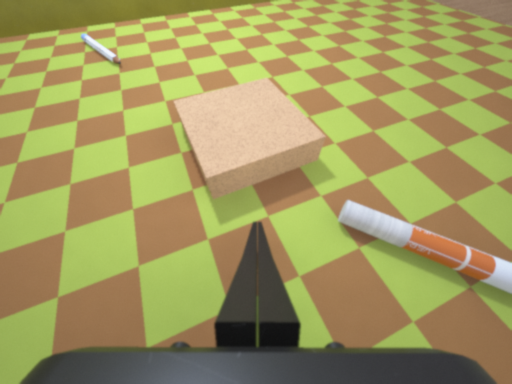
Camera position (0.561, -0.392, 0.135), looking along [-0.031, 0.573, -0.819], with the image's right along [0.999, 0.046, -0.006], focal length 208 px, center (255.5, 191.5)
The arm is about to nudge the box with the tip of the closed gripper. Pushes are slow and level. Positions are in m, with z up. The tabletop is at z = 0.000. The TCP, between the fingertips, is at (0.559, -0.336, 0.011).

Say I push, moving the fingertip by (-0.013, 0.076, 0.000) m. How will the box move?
It slides along with almost no turn.

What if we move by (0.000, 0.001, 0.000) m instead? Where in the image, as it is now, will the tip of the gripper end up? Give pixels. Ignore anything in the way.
(257, 229)

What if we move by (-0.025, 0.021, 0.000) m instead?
(223, 202)

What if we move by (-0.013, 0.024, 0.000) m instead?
(240, 199)
